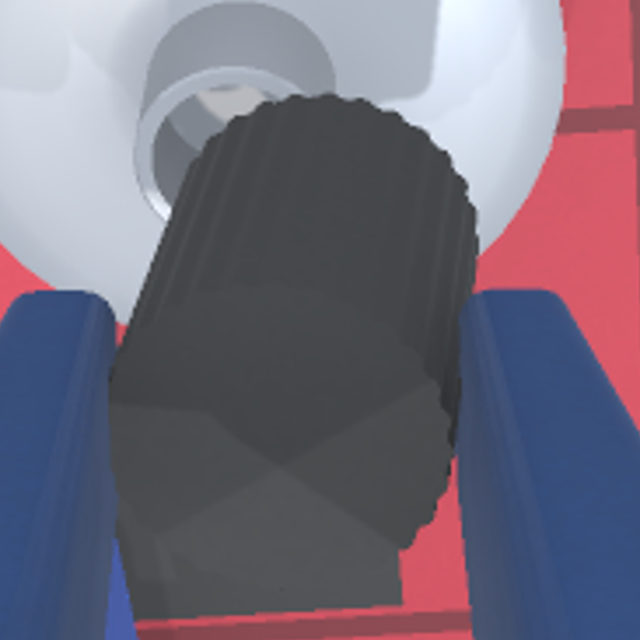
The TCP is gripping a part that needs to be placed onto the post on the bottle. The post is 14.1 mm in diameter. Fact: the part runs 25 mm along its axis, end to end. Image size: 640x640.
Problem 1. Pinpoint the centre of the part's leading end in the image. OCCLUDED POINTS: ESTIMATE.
(326, 232)
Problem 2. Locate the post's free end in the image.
(234, 161)
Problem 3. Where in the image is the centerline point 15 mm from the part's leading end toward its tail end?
(297, 349)
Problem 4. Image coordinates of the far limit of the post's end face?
(230, 250)
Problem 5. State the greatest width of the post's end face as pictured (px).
203 px
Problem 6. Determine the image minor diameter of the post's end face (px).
181 px
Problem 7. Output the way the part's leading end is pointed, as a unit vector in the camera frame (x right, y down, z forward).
[0.13, -0.36, 0.92]
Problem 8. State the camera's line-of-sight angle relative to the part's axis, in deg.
29 degrees
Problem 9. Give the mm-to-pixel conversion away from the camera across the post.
12.9
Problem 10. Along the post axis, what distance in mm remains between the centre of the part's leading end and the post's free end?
10.5 mm
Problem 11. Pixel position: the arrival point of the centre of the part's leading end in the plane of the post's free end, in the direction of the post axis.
(327, 160)
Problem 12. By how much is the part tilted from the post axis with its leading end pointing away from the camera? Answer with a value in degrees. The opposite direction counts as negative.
0
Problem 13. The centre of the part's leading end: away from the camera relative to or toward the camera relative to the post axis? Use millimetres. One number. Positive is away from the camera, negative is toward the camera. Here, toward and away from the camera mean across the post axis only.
-0.4
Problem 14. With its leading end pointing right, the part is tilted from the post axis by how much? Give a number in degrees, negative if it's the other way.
6
